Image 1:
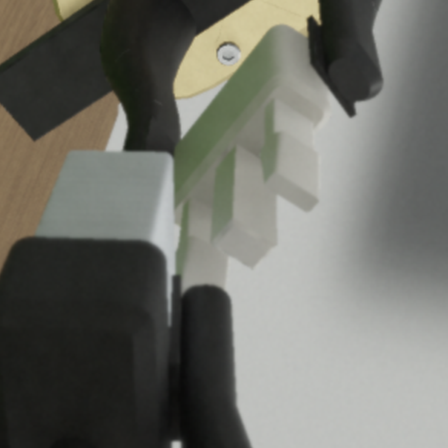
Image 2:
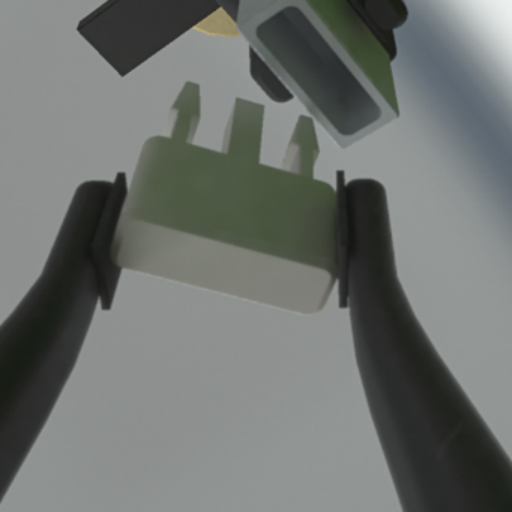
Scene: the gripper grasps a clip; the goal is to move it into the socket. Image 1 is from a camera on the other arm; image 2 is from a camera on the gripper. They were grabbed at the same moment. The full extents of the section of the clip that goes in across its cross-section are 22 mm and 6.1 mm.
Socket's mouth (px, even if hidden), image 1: (125, 258)
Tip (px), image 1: (243, 247)
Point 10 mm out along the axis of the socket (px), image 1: (136, 212)
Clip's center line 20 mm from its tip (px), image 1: (246, 156)
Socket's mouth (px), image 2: (320, 73)
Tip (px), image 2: (244, 116)
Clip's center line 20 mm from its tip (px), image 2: (234, 194)
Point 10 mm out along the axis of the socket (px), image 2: (321, 110)
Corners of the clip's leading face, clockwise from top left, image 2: (186, 80), (313, 118), (300, 150), (175, 114)
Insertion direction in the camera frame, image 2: [-0.01, -0.50, 0.86]
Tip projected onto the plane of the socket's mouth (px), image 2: (245, 111)
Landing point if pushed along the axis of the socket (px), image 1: (243, 252)
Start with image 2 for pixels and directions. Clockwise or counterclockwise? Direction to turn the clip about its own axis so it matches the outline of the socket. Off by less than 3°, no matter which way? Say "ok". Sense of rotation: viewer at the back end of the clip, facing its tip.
Clockwise
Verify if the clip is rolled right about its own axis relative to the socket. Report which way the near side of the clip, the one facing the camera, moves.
No
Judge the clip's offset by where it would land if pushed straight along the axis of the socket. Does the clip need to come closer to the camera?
Yes.
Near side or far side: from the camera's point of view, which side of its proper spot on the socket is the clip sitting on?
Far side
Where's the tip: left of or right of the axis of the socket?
Left
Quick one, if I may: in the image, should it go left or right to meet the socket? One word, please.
right
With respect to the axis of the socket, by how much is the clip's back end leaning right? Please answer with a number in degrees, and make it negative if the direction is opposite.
-1
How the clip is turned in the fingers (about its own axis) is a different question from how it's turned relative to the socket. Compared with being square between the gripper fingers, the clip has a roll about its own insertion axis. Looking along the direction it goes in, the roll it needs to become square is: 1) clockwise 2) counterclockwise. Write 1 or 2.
2
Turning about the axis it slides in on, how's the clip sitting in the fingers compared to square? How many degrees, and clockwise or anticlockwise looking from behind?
19 degrees clockwise
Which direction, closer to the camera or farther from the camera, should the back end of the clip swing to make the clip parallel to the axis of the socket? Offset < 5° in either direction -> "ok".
ok
